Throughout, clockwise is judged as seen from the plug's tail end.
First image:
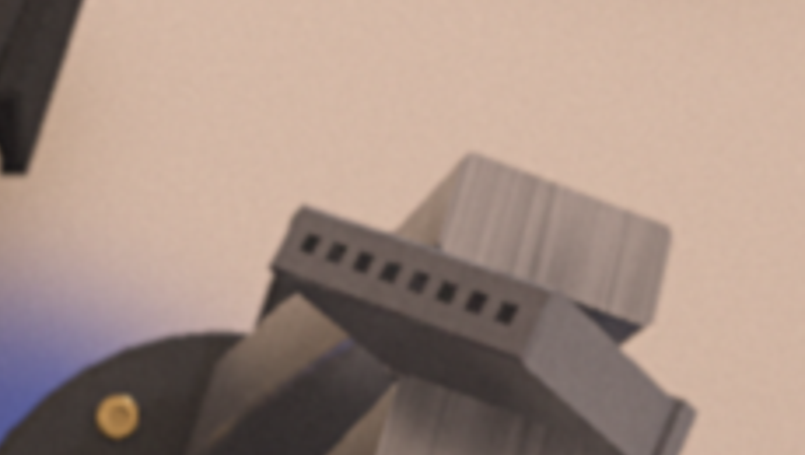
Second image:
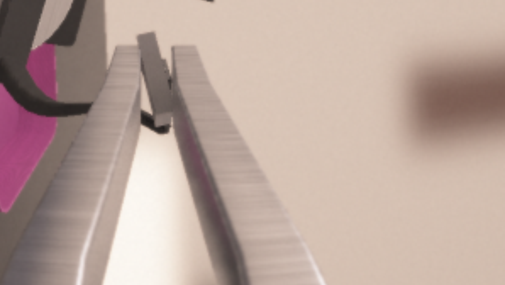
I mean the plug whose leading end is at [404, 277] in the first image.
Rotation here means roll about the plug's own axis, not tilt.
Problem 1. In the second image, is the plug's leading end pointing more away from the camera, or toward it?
Away
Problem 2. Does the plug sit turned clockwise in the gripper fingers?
No
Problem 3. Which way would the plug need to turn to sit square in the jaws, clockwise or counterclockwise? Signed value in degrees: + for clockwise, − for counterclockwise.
13
